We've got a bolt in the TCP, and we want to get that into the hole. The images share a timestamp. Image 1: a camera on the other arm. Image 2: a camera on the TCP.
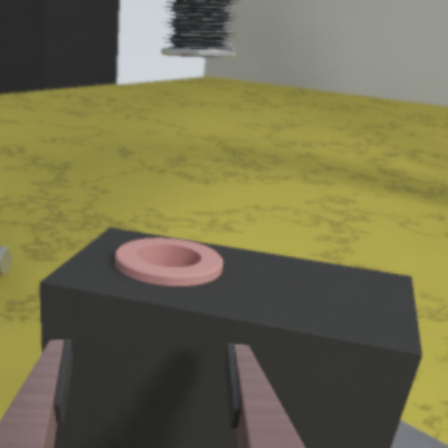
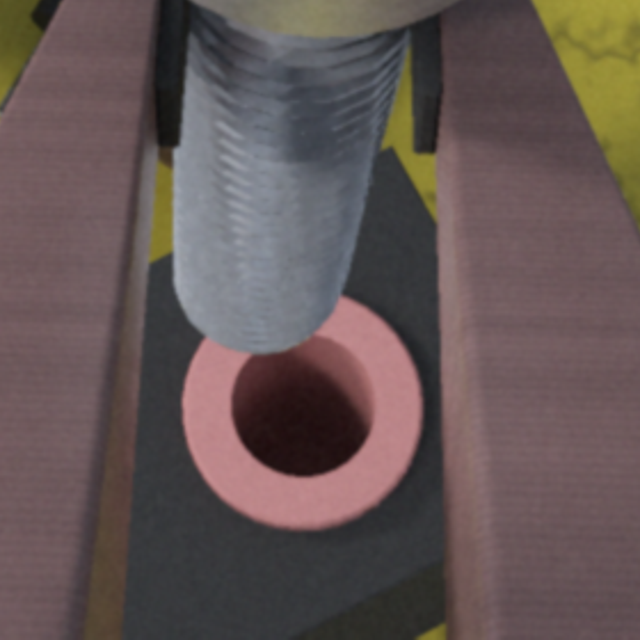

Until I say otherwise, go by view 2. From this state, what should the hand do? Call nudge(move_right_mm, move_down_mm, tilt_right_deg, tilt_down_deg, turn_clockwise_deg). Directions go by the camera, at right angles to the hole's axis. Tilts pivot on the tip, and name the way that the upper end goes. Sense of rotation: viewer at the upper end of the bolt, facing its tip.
nudge(4.7, 1.9, -3, 0, 0)
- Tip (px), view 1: (197, 56)
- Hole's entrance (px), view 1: (169, 255)
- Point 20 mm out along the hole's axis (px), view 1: (176, 173)
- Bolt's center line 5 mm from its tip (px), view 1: (199, 28)
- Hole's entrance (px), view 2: (303, 404)
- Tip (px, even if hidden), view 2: (257, 273)
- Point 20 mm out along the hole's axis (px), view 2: (305, 360)
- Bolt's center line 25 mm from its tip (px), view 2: (270, 185)
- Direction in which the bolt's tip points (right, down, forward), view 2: [-0.05, 0.40, 0.91]
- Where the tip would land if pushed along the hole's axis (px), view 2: (261, 388)
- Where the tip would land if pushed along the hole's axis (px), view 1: (178, 262)
